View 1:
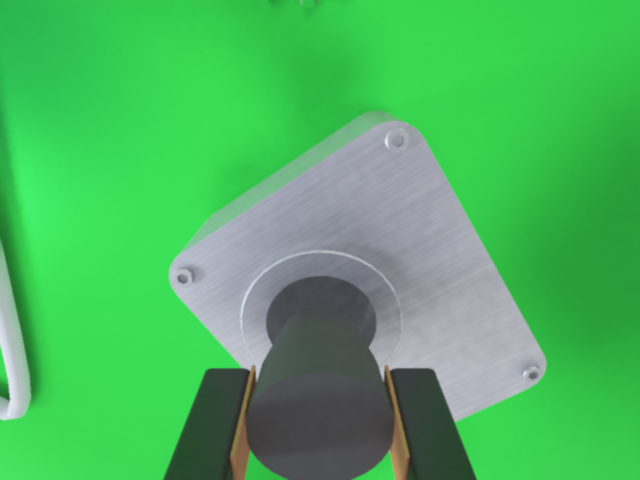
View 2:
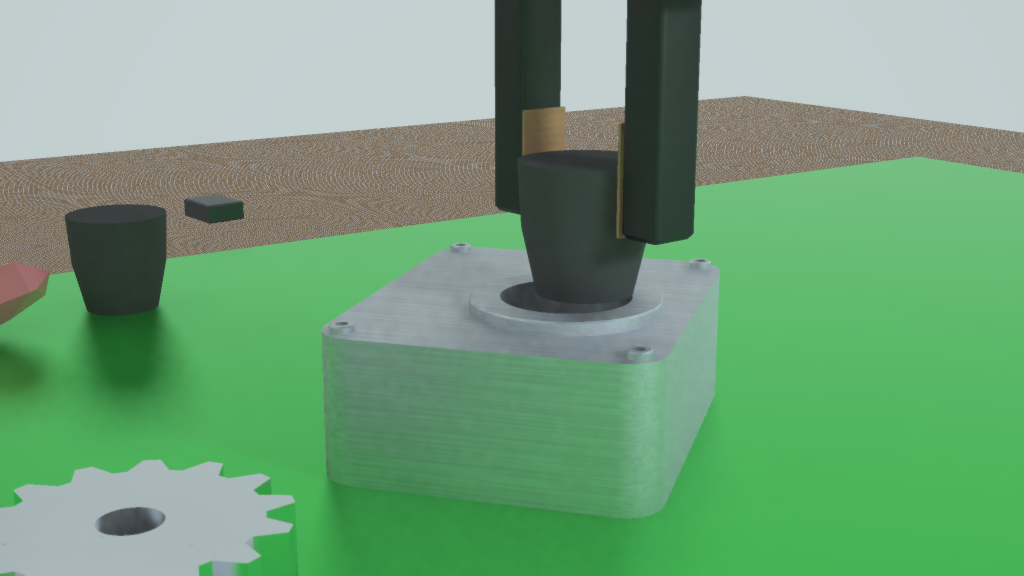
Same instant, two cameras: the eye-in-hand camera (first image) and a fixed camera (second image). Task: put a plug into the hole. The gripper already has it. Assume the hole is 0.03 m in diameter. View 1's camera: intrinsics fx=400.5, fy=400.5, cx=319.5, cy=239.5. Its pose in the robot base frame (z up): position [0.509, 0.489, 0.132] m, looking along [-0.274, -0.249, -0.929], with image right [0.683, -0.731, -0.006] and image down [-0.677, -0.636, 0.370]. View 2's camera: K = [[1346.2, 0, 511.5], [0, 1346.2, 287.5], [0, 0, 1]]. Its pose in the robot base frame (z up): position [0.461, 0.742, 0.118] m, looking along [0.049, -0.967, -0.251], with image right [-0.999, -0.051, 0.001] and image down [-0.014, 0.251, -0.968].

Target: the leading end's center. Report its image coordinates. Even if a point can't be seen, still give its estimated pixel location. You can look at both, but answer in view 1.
(320, 342)
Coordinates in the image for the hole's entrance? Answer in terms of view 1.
(321, 325)
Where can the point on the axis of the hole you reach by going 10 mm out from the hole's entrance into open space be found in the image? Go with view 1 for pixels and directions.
(321, 348)
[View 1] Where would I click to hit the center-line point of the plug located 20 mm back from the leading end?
(320, 395)
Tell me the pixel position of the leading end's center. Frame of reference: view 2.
(584, 291)
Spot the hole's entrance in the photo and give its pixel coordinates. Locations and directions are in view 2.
(566, 295)
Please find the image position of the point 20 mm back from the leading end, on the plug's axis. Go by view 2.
(585, 205)
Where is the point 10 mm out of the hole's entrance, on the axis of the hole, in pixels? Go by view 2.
(566, 252)
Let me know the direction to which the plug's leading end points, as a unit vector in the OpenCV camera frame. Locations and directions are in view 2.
[0.00, 0.97, 0.24]
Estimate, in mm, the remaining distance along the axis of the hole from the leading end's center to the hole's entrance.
0 mm
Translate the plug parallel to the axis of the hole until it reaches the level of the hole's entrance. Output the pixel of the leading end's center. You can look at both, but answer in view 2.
(584, 292)
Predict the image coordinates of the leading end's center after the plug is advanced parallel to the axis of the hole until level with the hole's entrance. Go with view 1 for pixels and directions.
(320, 341)
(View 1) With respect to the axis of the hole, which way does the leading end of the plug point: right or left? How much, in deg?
0.3 degrees left
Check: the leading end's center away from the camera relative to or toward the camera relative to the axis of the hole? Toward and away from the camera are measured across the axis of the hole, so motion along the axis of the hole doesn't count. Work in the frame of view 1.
Away
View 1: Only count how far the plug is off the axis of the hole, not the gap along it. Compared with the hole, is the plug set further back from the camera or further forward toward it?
Further back
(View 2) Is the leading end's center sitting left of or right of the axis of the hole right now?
Right
